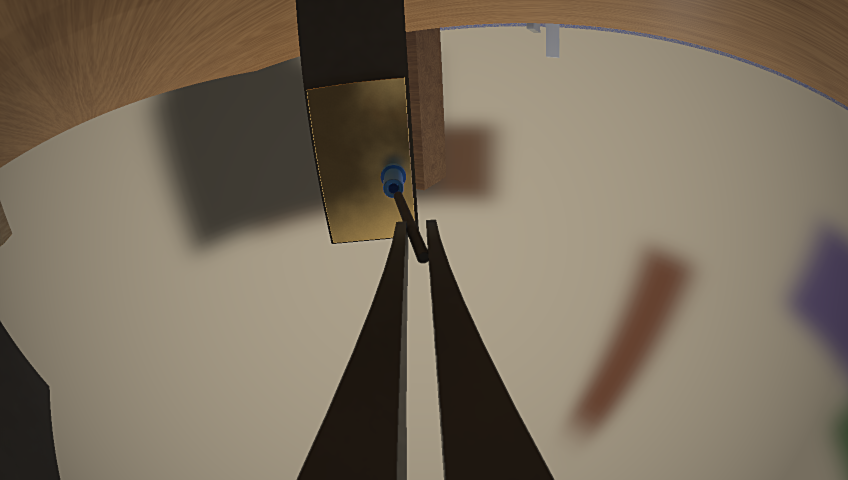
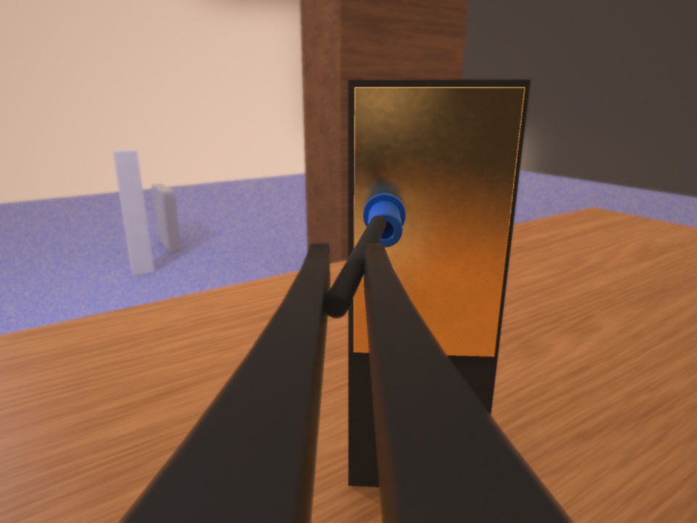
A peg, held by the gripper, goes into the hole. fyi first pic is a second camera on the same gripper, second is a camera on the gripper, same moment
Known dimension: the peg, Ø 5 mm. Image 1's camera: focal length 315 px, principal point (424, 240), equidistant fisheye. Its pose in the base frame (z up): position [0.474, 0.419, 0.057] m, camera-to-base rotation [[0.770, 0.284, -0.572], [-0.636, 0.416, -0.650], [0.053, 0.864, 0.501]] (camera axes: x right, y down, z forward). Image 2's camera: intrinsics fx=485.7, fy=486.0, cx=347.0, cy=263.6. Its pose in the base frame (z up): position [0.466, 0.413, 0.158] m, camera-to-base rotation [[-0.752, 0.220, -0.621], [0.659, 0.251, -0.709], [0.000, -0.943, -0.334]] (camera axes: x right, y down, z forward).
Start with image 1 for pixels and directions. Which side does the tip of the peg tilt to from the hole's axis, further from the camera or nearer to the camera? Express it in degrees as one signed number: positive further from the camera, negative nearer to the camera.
+0.7
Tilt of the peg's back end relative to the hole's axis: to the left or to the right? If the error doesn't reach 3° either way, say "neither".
Right
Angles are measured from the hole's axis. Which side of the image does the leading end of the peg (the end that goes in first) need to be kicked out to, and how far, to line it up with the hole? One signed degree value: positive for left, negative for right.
-7.4°
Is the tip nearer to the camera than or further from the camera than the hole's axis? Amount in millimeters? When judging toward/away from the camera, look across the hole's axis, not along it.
3.1 mm further
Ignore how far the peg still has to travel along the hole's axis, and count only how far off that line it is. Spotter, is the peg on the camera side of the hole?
No
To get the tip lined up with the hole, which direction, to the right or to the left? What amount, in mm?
2.4 mm left
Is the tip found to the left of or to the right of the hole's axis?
Right
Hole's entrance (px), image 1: (393, 188)
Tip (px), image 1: (398, 195)
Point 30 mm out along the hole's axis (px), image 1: (393, 211)
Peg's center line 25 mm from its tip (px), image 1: (405, 214)
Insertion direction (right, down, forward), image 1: [-0.09, -0.50, 0.86]
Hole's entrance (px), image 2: (385, 231)
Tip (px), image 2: (378, 222)
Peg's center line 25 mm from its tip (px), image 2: (365, 246)
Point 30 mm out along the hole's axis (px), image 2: (386, 262)
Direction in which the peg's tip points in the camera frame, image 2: [0.19, -0.33, 0.92]
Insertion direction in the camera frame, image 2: [0.06, -0.33, 0.94]
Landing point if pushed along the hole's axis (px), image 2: (378, 221)
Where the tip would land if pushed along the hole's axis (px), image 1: (398, 194)
